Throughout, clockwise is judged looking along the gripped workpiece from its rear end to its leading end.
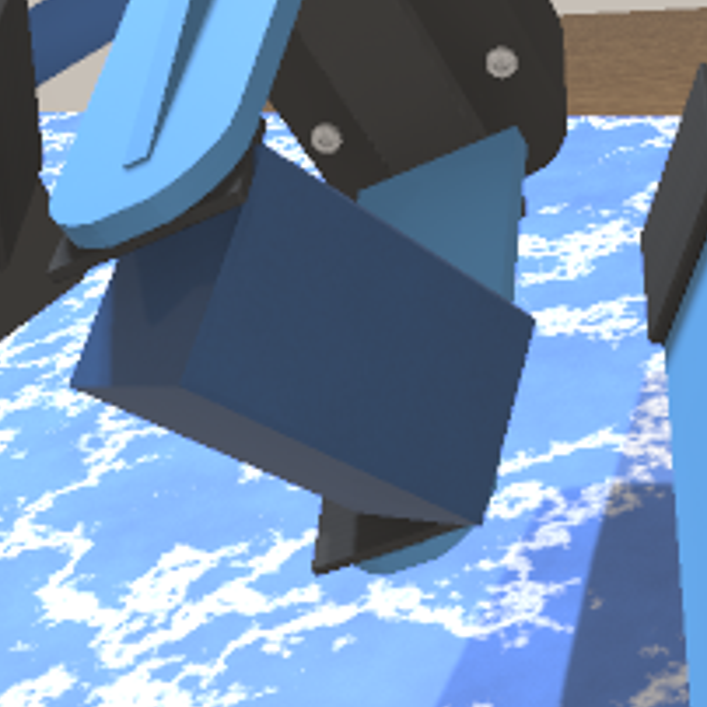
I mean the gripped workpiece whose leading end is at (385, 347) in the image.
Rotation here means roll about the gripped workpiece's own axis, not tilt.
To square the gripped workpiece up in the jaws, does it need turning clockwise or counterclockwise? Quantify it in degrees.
20° counterclockwise
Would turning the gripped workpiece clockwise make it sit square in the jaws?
no
